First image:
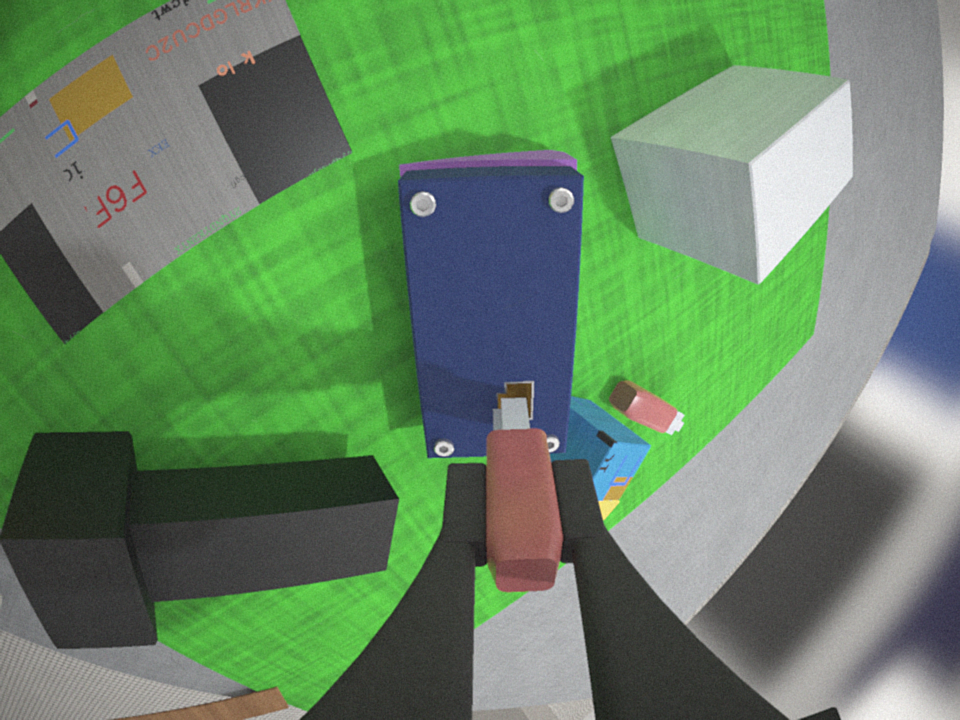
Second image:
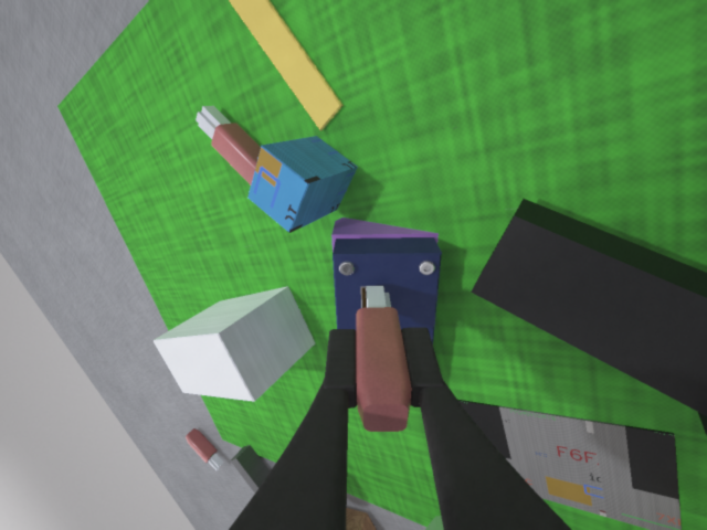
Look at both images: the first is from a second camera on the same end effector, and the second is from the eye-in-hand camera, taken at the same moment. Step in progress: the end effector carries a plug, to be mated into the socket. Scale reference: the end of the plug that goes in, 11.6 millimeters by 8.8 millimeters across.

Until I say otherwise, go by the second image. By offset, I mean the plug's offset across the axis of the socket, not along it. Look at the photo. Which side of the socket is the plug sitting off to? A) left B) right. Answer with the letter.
B
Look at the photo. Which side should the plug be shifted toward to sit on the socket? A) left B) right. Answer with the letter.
A
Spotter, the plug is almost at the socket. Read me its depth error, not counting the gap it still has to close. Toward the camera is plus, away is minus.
+2.8 mm
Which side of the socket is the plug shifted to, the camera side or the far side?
The camera side, 2.8 mm.
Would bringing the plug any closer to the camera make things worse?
Yes
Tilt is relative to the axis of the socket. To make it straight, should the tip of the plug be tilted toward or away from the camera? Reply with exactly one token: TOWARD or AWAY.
AWAY
